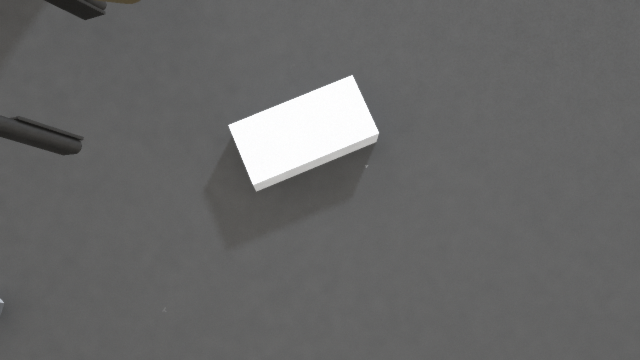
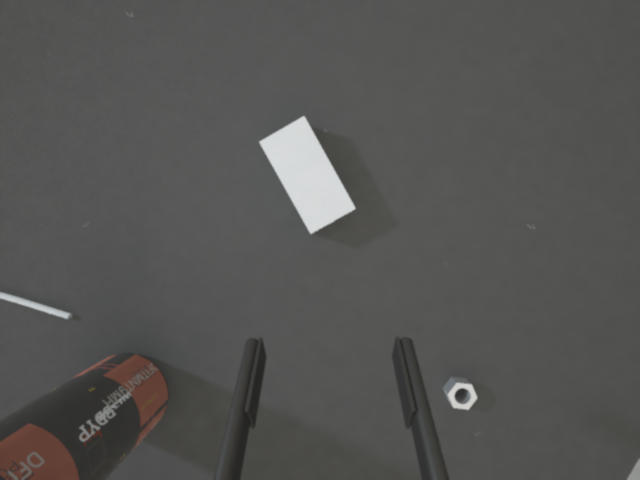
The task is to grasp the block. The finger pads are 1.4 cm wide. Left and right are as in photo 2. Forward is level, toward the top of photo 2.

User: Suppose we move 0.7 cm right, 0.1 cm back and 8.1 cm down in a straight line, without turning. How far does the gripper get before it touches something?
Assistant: All the way
